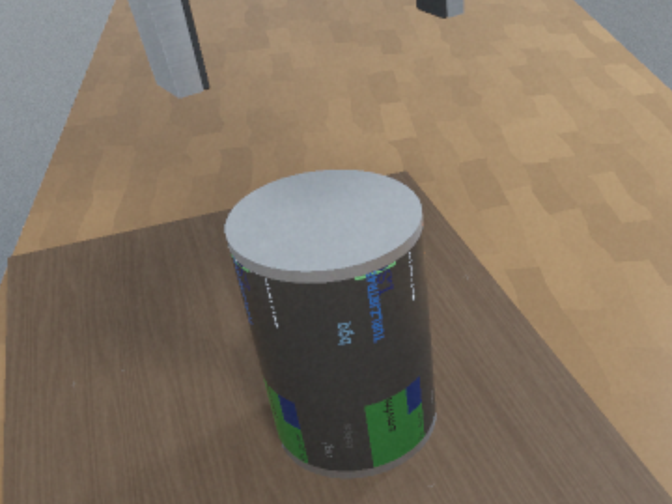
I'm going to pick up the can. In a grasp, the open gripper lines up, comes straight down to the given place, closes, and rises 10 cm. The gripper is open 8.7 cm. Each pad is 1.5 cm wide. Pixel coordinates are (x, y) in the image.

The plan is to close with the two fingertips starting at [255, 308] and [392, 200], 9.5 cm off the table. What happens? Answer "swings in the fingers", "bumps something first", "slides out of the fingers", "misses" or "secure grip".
secure grip
